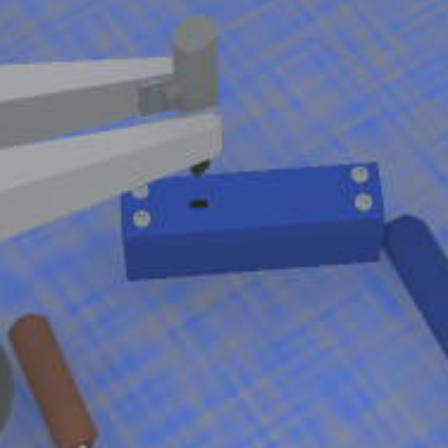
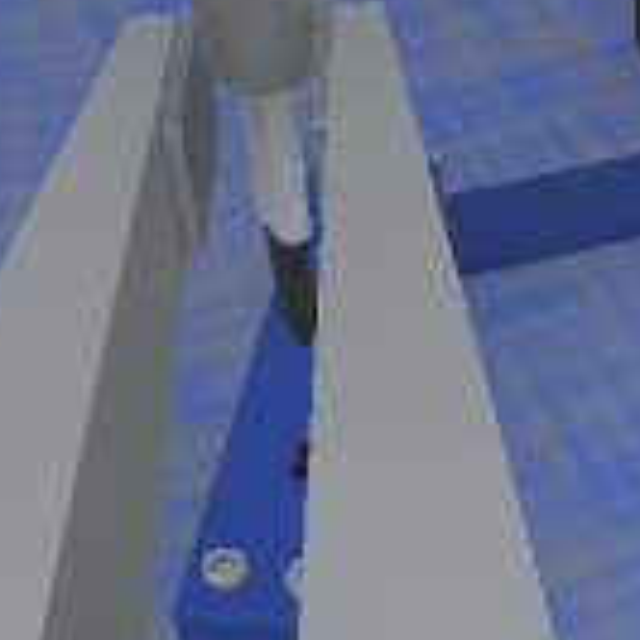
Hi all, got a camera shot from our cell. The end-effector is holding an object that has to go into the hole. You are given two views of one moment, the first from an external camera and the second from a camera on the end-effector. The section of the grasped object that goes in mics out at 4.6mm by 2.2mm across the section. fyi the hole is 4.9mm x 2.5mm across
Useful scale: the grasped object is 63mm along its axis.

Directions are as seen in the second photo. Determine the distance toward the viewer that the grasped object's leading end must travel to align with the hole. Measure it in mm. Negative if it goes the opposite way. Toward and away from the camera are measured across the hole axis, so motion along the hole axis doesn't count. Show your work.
The second photo: lower end at [300, 329], hole at [306, 460]
The first photo: lower end at [200, 170], hole at [198, 204]
Let g be the gap along the axis, d the offset away from the second photo's camera, and s the offset to the right in the second photo
s ≈ 1.5 mm
In the second photo it looks 12.8 mm out along the axis: 0.61 g + 0.79 d - 0.01 s = 12.8
In the first photo it looks 0.8 mm across the axis (right is positive): 0.94 d + 0.35 s = 0.8
Solving: g = 20.6 mm, d = 0.3 mm
=> +0.3
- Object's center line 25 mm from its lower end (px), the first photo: [198, 119]
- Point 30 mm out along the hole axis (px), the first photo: [196, 147]
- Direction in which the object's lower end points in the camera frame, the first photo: [-0.04, 0.56, 0.83]
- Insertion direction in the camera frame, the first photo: [-0.04, 0.56, 0.83]
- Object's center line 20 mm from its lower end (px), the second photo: [277, 179]
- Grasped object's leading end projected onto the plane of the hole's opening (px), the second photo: [320, 456]
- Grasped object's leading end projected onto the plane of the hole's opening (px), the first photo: [201, 208]
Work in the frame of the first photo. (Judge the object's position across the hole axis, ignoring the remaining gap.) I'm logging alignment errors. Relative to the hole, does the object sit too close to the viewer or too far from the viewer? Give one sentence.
It sits too close to the viewer.
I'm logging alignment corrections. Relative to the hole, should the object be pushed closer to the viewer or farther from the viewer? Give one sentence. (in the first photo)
It should be pushed farther from the viewer.
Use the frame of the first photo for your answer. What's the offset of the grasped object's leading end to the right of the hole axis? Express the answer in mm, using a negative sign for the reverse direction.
+0.8
